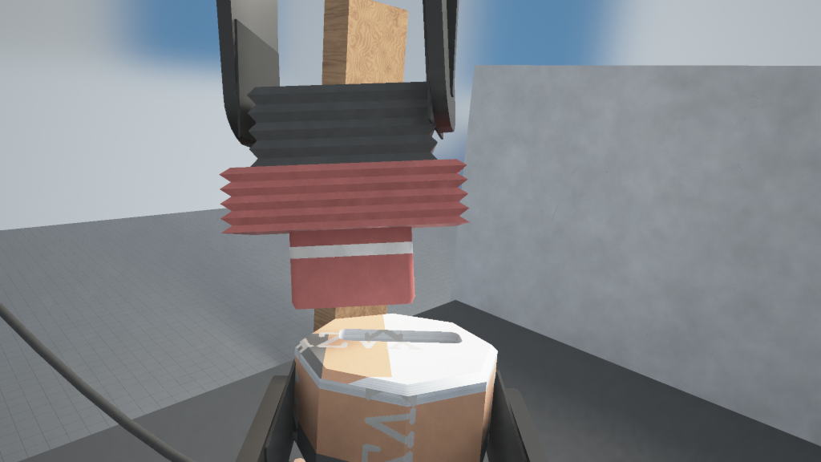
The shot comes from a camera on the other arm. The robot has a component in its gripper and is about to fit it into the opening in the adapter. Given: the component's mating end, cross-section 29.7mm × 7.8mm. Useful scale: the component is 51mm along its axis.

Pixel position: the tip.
(354, 304)

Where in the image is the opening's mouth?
(400, 335)

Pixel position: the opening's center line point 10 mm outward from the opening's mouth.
(403, 296)

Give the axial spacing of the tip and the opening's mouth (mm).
7.3 mm

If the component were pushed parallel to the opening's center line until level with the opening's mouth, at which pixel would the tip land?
(352, 333)

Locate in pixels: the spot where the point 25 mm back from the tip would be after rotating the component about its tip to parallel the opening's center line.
(359, 203)

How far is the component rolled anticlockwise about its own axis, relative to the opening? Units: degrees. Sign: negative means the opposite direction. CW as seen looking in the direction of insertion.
-3

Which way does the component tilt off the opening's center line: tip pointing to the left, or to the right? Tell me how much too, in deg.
Right, 6°

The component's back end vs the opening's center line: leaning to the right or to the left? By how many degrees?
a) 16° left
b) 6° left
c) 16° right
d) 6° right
b

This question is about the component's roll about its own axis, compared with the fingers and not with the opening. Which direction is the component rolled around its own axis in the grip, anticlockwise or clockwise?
Anticlockwise

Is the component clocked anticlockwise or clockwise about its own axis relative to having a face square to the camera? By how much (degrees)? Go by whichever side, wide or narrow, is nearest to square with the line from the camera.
Clockwise, 4°

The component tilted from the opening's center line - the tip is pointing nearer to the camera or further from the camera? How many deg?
Nearer, 9°

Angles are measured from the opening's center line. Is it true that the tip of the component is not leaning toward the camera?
No

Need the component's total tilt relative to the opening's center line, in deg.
11°
